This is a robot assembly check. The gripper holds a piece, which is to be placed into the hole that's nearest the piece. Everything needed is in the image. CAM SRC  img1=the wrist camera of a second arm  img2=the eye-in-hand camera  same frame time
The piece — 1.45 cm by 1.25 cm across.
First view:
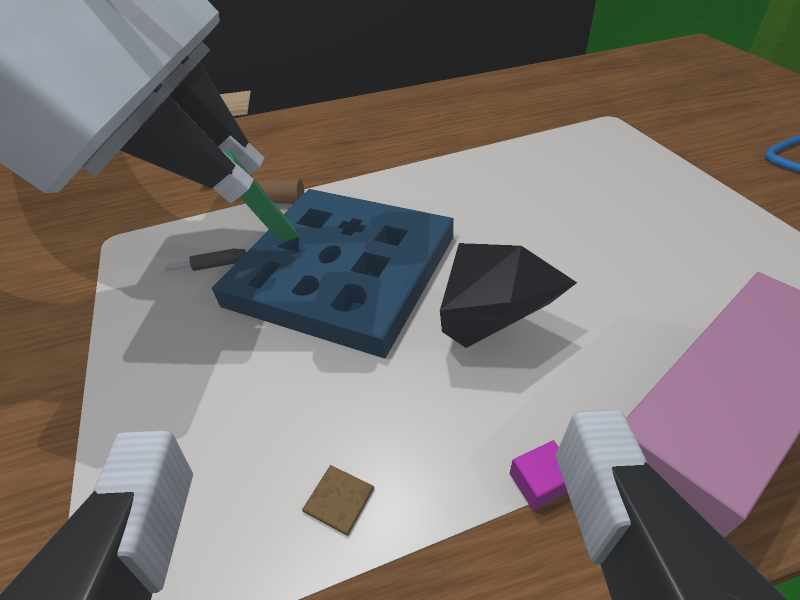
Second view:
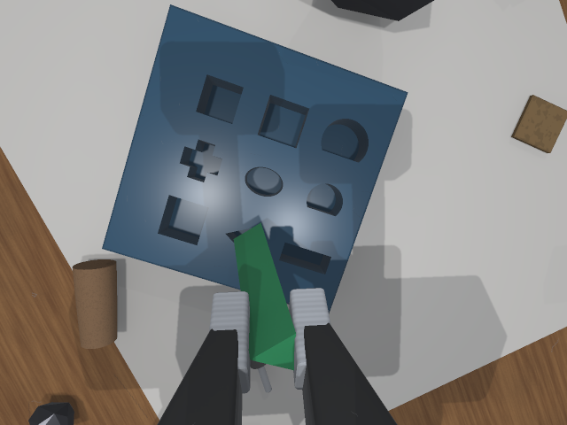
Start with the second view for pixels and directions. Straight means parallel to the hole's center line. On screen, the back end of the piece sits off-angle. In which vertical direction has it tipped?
Down
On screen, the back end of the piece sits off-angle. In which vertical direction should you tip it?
Up
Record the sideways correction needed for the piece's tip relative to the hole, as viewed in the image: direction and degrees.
Right, 9°
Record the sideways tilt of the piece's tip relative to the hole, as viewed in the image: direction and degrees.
Left, 9°
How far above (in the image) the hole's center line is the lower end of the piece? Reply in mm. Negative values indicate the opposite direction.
3
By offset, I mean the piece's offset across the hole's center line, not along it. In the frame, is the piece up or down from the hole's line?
It's up from the line in the frame.
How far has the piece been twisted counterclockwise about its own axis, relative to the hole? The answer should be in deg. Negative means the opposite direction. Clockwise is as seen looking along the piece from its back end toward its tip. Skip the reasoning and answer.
20
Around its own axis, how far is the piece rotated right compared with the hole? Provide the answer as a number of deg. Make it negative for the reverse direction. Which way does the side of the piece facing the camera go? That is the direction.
-20
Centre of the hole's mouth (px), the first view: (291, 244)
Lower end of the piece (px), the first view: (290, 235)
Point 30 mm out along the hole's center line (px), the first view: (280, 207)
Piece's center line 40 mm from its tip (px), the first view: (253, 191)
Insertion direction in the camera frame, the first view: [0.06, 0.70, 0.71]
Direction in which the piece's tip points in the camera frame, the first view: [0.39, 0.55, 0.74]
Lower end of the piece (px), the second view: (252, 237)
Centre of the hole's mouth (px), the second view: (245, 239)
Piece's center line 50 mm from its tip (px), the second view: (270, 315)
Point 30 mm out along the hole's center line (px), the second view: (240, 254)
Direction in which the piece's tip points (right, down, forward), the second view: [-0.21, -0.42, 0.88]
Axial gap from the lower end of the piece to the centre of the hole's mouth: 11 mm
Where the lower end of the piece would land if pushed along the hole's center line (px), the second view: (253, 233)
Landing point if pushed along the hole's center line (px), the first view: (294, 248)
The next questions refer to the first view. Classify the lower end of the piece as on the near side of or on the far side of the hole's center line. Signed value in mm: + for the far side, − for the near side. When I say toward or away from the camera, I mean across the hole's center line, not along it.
-5
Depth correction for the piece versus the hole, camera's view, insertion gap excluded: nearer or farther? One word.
farther
